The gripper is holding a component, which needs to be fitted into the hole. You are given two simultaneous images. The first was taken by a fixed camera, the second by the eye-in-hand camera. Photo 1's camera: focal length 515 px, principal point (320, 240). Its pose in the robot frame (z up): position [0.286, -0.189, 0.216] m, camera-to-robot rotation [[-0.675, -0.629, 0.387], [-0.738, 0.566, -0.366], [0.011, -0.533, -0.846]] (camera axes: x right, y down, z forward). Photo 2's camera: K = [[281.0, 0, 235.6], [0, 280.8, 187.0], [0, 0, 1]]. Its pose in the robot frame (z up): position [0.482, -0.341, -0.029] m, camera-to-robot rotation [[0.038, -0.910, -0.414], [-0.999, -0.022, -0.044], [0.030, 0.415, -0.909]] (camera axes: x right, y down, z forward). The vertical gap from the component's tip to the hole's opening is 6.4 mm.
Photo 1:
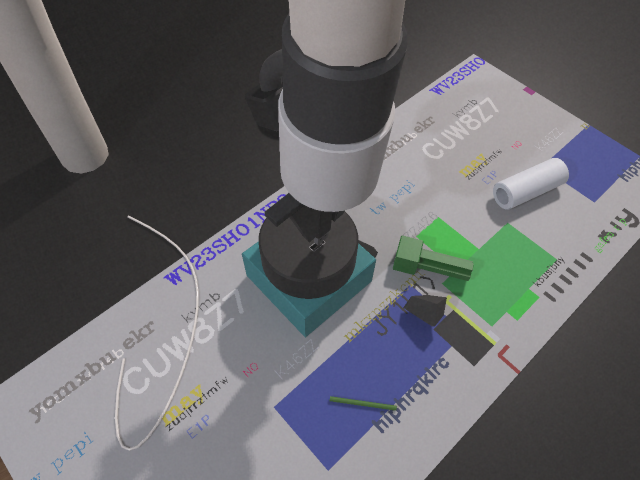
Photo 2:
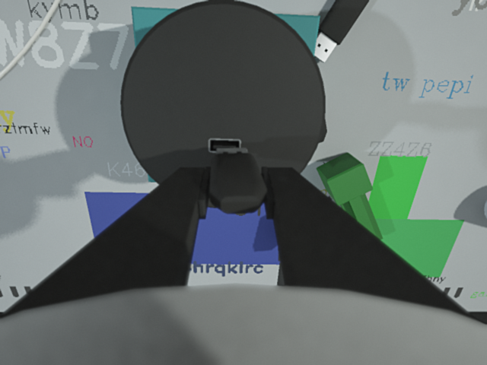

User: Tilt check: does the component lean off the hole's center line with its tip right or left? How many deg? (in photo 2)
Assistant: left, 1.9 degrees
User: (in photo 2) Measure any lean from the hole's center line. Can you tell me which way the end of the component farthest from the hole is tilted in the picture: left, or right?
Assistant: Right
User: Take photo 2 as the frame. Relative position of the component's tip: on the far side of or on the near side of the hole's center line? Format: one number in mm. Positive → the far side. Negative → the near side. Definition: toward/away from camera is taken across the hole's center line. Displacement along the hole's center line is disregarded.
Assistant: +1.3
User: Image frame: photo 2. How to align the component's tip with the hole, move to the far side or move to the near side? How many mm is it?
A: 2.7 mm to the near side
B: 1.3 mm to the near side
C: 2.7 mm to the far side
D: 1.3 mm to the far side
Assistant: B
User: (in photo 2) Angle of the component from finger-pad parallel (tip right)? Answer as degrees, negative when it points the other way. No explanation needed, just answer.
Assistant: -3.7
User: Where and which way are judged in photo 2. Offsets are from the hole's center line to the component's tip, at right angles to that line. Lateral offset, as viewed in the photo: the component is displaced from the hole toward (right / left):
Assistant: Right
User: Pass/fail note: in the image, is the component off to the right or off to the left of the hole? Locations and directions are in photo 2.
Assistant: Off to the right
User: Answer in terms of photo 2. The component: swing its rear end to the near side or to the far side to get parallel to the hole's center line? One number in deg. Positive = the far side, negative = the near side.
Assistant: -0.3
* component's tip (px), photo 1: (321, 239)
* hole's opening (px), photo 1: (317, 244)
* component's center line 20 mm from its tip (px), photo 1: (322, 225)
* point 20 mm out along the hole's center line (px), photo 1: (317, 231)
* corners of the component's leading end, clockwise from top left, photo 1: (313, 242), (324, 233), (328, 237), (317, 245)
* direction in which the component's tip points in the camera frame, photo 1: [-0.04, 0.55, 0.83]
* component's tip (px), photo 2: (231, 153)
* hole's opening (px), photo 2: (224, 145)
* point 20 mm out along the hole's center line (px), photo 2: (224, 161)
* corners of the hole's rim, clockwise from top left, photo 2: (209, 139), (239, 140), (239, 152), (209, 151)
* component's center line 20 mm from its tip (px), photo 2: (234, 171)
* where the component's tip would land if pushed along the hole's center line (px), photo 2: (231, 148)
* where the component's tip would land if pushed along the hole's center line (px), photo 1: (320, 243)
